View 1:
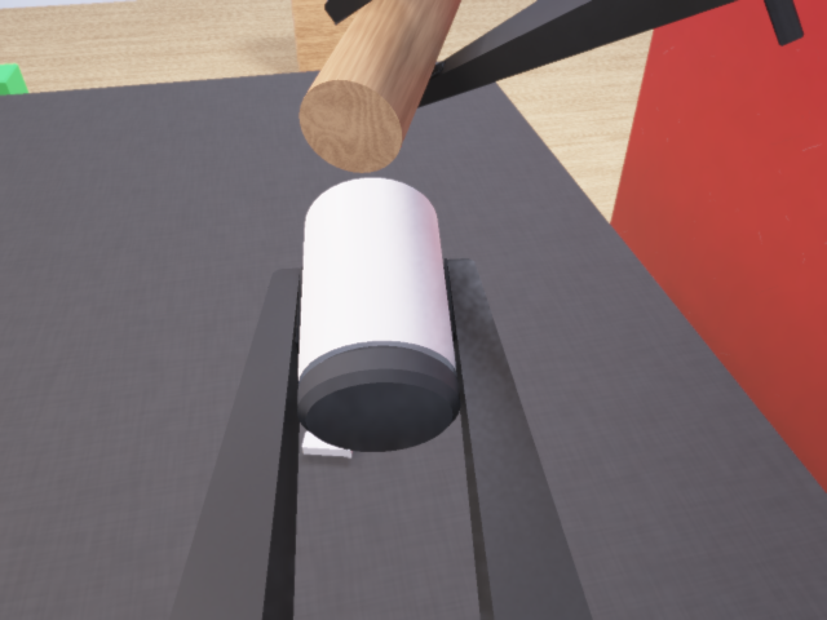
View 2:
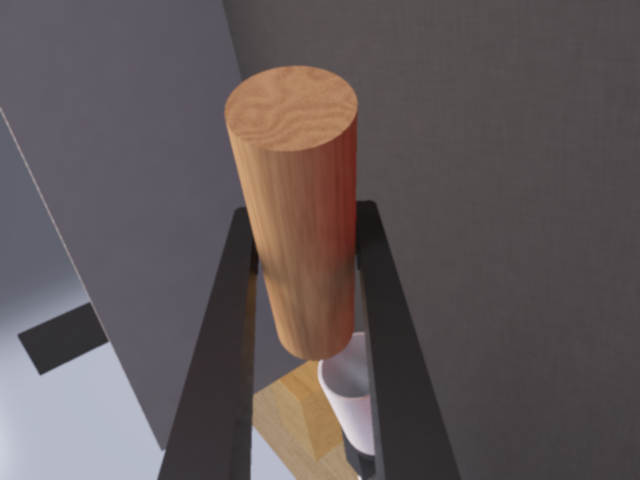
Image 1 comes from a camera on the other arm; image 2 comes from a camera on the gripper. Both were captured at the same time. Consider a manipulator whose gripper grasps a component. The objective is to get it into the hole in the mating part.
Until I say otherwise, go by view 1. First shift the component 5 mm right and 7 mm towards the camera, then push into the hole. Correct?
No. That move goes the wrong way. Swing the component's rear end 17° left and 3° towards the camera, pivoting on its tip. Move the component 5 mm right and 7 mm away from the camera. Then guide it straight in.
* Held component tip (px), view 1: (350, 129)
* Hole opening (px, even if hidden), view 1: (372, 227)
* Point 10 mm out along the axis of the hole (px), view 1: (370, 198)
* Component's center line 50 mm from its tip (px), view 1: (397, 37)
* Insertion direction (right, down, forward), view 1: [0.07, 0.79, -0.61]
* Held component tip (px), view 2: (315, 324)
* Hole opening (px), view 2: (356, 364)
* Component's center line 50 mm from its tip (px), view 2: (306, 240)
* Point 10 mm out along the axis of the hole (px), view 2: (350, 349)
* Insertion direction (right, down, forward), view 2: [0.27, 0.73, 0.63]
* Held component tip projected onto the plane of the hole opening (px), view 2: (336, 369)
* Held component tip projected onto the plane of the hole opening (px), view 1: (351, 206)

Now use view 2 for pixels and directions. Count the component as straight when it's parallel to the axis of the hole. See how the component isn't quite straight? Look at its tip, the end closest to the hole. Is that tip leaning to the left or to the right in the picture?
Left
